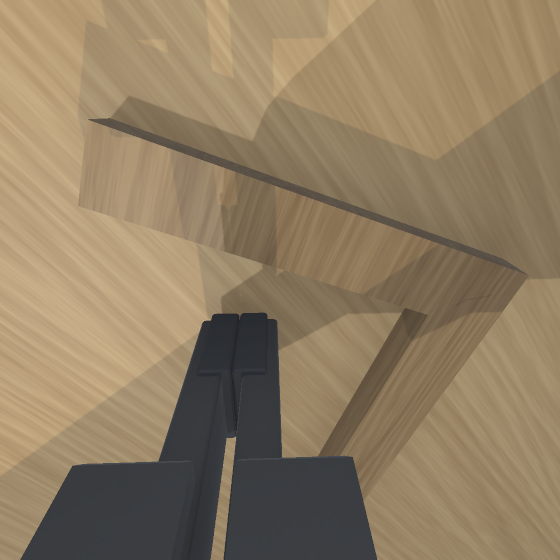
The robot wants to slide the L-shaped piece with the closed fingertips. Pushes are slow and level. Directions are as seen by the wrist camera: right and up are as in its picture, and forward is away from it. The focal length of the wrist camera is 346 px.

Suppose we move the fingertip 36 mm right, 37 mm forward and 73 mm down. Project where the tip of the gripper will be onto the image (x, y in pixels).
(341, 505)

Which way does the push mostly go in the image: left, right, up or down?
down

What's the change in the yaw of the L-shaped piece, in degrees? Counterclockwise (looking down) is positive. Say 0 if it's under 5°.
14
